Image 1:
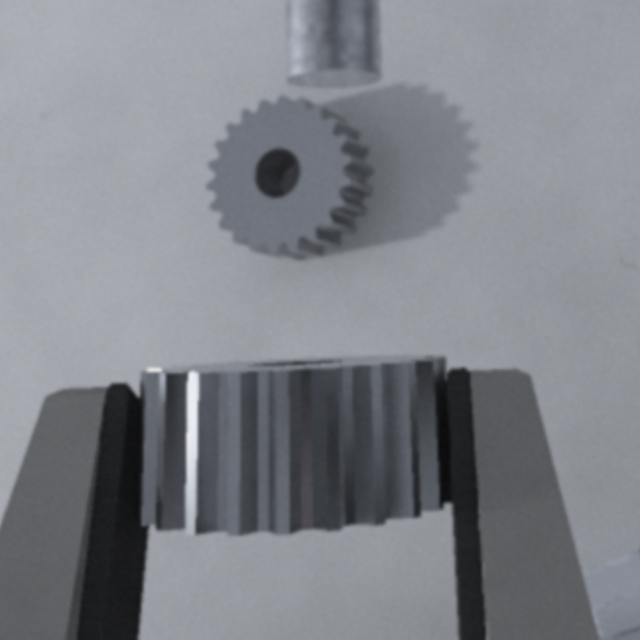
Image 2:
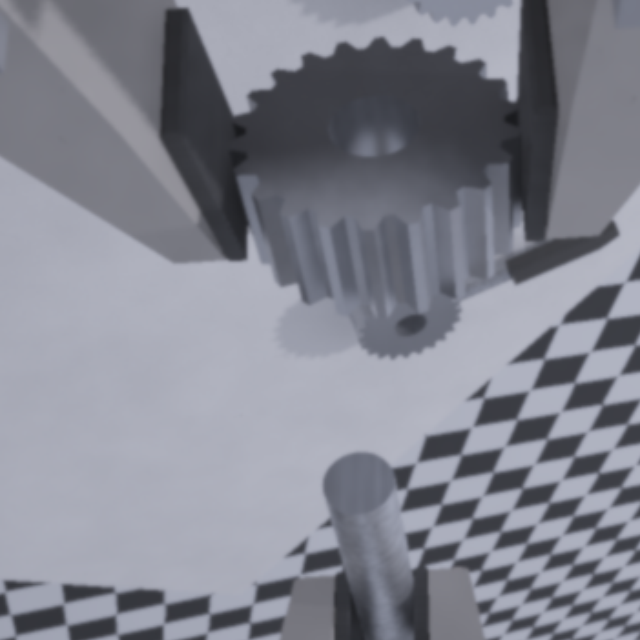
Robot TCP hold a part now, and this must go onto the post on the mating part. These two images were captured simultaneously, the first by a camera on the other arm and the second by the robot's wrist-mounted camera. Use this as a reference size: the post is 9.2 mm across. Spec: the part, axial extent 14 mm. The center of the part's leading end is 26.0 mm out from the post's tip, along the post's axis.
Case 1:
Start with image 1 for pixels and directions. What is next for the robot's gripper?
Move the part 0.0042 m right and 0.0211 m toward the camera. Then push it straight on.
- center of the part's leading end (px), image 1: (295, 363)
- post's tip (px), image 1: (334, 79)
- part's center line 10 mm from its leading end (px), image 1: (296, 467)
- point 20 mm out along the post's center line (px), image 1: (338, 299)
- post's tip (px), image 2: (358, 482)
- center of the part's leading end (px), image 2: (386, 215)
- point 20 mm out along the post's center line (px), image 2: (336, 388)
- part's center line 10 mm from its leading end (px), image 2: (378, 150)
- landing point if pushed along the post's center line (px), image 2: (405, 350)
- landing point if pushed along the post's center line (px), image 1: (293, 117)
